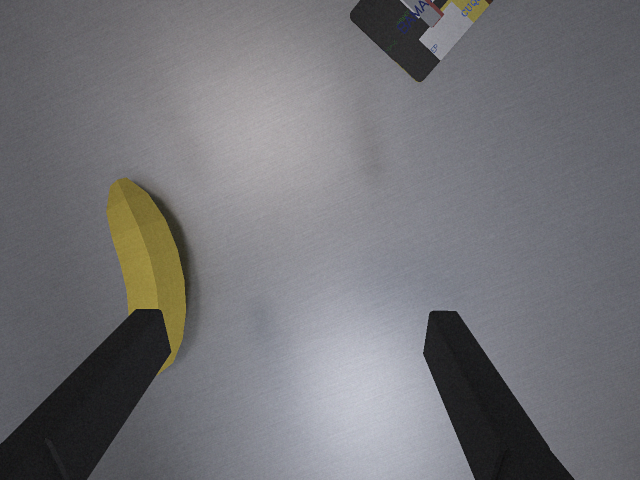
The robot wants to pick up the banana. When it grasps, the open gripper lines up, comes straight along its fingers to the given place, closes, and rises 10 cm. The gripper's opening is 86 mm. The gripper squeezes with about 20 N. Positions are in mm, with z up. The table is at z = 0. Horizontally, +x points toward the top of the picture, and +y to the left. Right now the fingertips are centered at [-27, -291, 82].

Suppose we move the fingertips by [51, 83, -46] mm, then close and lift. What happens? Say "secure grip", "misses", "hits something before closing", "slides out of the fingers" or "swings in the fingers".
misses
